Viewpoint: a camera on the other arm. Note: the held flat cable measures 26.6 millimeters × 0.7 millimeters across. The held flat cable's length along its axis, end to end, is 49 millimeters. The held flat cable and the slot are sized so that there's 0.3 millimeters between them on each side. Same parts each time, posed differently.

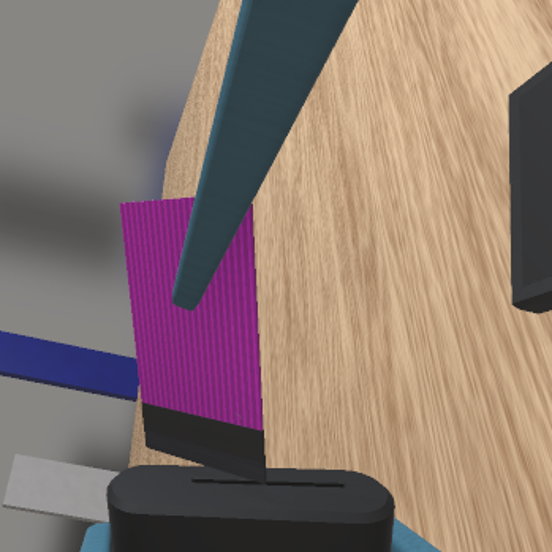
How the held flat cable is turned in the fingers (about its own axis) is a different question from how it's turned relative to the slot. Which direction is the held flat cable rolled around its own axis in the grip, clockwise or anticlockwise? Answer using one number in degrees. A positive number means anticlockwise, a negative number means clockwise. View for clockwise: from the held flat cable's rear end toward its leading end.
-28

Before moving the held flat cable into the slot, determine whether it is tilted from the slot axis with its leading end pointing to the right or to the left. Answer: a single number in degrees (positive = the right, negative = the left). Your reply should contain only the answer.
2

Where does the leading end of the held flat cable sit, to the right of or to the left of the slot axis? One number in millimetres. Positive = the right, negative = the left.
-12

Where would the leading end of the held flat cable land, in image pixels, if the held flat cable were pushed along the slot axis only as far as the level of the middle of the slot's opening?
[201, 476]

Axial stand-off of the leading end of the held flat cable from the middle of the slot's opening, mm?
3 mm

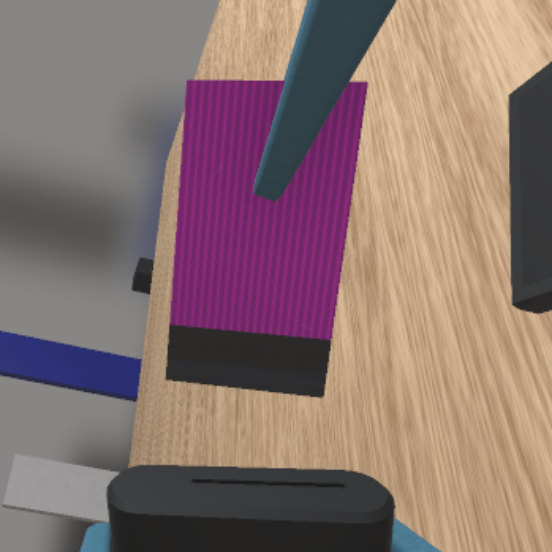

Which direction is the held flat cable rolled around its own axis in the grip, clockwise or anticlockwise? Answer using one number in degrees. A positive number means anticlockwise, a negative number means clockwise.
0

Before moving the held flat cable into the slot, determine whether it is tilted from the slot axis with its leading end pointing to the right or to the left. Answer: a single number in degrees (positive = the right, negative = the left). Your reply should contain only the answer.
-6

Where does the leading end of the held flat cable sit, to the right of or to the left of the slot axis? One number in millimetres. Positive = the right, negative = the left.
-4

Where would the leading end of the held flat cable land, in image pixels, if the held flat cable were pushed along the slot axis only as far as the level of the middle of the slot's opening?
[244, 485]

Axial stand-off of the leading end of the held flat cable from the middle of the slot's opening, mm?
20 mm

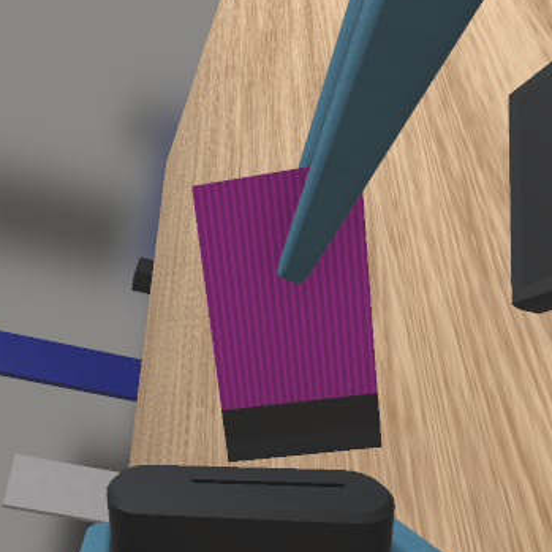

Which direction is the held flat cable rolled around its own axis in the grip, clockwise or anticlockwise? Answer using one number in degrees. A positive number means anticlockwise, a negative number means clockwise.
0

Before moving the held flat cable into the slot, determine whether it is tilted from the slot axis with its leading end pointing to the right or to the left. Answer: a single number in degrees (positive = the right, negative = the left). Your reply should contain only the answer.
6

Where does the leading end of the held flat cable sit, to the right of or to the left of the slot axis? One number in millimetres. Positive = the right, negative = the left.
6

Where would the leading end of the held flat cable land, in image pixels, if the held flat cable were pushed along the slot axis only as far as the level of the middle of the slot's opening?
[302, 483]

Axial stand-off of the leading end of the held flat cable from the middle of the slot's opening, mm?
6 mm

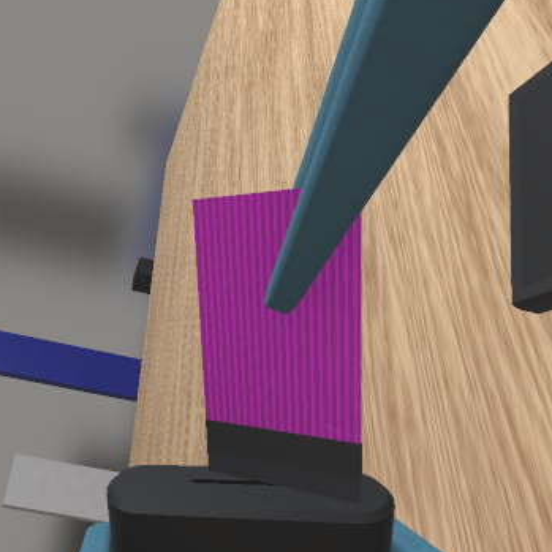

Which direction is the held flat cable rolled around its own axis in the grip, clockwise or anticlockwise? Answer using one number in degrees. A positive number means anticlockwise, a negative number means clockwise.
-25

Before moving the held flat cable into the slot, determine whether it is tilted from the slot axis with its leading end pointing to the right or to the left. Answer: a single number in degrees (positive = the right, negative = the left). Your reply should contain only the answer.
2

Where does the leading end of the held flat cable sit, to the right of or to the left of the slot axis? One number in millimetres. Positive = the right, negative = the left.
2

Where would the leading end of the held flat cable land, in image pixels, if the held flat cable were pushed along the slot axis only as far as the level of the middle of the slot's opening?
[279, 502]

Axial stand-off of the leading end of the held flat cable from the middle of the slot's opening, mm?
4 mm

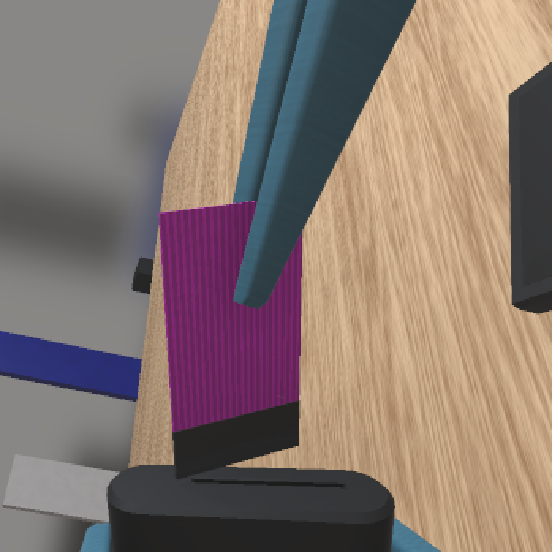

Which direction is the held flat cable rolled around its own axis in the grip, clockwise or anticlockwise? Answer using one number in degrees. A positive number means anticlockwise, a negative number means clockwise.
-4

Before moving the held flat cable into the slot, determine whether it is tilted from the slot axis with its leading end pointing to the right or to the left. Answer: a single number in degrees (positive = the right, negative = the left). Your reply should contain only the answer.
0

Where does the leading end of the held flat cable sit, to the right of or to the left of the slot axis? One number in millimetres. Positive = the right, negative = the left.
-5

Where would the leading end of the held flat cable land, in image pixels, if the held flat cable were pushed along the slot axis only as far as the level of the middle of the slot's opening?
[239, 466]

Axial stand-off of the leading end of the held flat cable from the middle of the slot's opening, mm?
1 mm

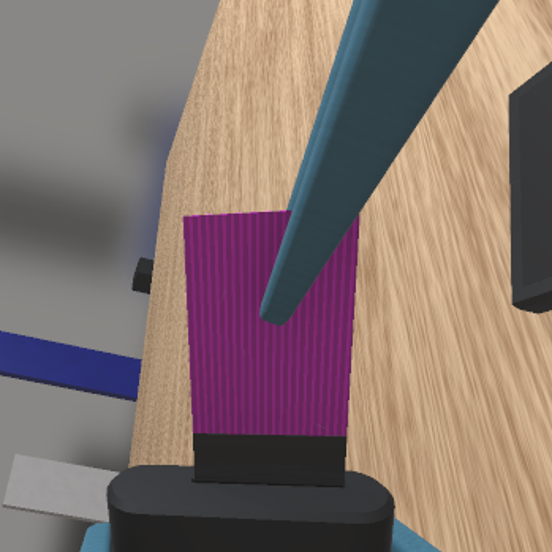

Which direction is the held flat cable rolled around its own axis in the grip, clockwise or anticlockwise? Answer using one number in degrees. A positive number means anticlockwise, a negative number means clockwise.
0

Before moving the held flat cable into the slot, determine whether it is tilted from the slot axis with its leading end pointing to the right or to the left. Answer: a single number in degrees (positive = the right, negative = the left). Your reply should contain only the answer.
0

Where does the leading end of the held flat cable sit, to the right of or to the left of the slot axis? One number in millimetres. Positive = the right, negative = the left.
0

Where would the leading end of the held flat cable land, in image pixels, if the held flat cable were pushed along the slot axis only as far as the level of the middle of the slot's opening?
[267, 482]

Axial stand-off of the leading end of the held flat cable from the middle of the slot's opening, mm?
0 mm

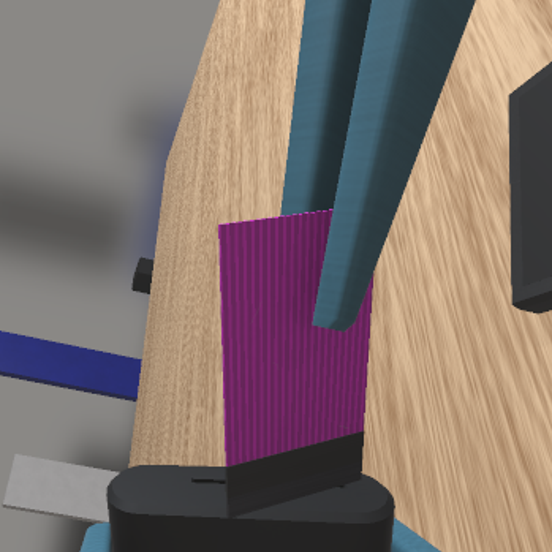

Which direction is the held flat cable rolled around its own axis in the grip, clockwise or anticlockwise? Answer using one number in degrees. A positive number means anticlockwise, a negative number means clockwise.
-18

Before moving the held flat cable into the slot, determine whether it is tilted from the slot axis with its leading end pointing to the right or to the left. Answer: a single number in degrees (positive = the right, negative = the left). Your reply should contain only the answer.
0

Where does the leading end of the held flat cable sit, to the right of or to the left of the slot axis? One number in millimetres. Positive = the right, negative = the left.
5

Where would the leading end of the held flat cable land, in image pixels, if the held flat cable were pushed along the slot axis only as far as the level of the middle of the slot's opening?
[296, 498]

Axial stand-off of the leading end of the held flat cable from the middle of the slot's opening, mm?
0 mm

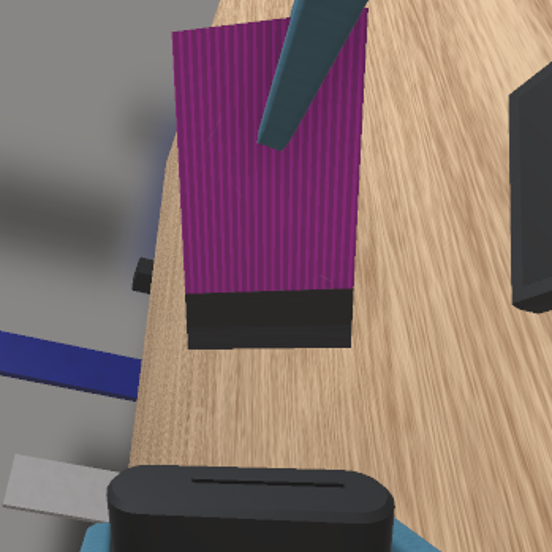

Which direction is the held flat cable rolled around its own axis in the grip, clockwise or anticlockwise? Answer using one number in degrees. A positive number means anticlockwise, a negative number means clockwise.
0

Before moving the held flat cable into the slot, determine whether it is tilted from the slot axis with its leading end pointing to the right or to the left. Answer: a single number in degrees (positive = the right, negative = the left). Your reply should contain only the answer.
0

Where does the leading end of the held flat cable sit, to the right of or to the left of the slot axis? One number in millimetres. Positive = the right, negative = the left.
0

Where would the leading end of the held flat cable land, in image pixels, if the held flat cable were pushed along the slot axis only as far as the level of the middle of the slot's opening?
[267, 482]

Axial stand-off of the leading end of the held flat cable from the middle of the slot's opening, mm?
27 mm
